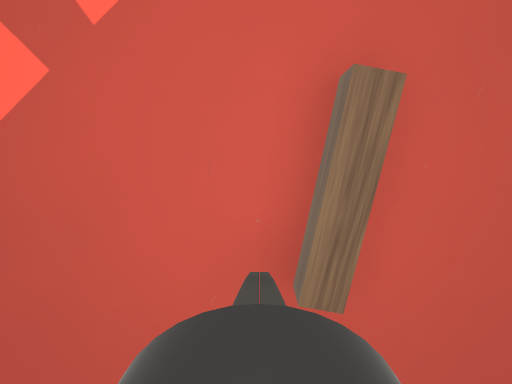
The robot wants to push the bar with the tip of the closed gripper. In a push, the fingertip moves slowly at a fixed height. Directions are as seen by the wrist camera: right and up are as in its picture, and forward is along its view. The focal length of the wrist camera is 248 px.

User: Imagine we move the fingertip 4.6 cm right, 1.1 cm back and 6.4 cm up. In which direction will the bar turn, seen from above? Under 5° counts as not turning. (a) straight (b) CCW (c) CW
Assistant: a

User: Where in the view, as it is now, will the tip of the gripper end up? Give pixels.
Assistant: [332, 178]

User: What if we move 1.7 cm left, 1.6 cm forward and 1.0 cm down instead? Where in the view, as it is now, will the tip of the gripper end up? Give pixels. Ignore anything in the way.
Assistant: [235, 281]

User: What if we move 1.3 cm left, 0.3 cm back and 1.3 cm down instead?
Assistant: [238, 296]
